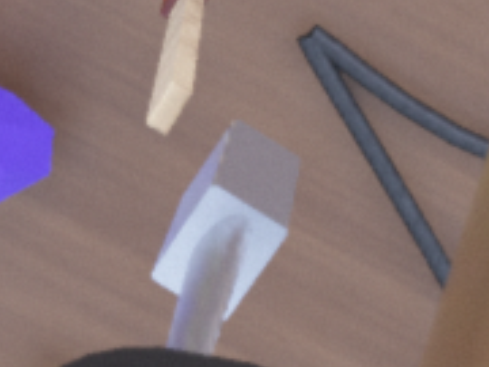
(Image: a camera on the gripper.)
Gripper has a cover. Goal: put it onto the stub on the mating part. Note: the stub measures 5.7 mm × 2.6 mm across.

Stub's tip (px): (168, 109)
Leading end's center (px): (240, 179)
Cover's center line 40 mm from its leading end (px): (192, 342)
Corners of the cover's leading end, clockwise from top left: (236, 116), (303, 158), (245, 241), (180, 200)
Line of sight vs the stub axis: 17 degrees
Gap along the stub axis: 4 mm
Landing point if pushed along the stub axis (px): (240, 167)
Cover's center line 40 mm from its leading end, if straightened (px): (238, 344)
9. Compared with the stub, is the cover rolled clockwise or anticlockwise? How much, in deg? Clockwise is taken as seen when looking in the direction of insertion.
Clockwise, 1 degree
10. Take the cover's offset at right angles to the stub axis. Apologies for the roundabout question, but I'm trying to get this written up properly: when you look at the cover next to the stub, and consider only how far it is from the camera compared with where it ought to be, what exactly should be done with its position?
Move it closer to the camera
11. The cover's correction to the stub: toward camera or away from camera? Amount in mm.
Toward camera, 6 mm.
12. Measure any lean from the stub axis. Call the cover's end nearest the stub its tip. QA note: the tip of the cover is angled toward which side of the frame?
Right
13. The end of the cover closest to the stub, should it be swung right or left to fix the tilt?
It should be swung left.
